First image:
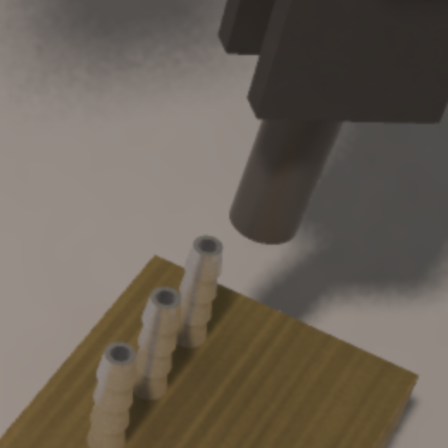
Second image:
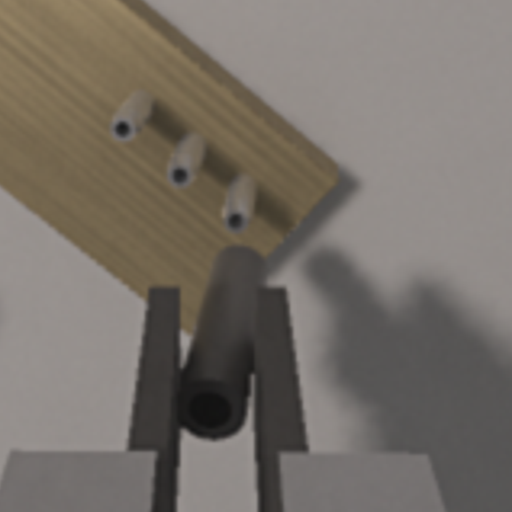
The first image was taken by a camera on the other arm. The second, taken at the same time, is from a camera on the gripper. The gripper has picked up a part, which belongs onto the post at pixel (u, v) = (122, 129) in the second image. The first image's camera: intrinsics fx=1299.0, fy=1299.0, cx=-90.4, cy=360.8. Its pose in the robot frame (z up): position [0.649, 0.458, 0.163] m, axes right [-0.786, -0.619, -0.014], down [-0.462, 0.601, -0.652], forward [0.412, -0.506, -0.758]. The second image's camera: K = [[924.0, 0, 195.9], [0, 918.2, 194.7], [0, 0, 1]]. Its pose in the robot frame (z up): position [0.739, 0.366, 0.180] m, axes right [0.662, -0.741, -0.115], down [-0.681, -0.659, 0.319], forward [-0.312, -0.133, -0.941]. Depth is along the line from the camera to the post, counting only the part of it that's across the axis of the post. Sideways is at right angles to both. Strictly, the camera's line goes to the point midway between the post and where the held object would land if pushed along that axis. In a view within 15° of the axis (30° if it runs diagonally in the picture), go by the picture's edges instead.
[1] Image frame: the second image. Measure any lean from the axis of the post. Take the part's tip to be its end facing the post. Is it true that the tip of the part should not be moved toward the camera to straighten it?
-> Yes
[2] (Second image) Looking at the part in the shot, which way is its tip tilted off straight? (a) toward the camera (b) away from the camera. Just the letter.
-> a
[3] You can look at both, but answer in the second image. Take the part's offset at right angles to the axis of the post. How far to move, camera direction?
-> 13 mm toward the camera.
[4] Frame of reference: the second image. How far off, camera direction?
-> 13 mm too far from the camera.
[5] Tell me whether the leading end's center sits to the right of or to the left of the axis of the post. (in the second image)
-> Right
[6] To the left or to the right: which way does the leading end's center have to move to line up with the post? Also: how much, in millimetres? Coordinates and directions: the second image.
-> 25 mm left
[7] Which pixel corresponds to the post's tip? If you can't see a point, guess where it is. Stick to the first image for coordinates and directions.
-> (120,353)
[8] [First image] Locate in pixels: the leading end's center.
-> (263,221)
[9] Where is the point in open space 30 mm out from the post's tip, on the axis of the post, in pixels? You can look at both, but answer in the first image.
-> (152,163)
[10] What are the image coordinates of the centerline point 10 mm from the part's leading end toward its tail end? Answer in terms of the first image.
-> (285,163)
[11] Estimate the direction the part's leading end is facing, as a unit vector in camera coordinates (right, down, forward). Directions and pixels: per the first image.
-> [-0.07, 0.64, 0.77]
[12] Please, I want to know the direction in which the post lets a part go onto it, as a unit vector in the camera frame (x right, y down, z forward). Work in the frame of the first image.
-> [0.01, 0.65, 0.76]
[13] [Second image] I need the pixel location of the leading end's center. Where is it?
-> (239,269)
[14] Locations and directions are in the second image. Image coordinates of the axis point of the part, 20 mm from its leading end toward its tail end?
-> (225,338)
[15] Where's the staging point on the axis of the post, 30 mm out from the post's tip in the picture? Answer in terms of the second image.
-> (76,190)
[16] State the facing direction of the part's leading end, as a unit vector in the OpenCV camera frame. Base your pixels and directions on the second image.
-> [0.14, -0.39, 0.91]
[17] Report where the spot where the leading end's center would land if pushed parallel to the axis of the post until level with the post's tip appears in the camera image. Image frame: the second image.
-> (240,262)
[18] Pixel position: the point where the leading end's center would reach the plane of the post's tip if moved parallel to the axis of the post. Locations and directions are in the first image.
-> (258,238)
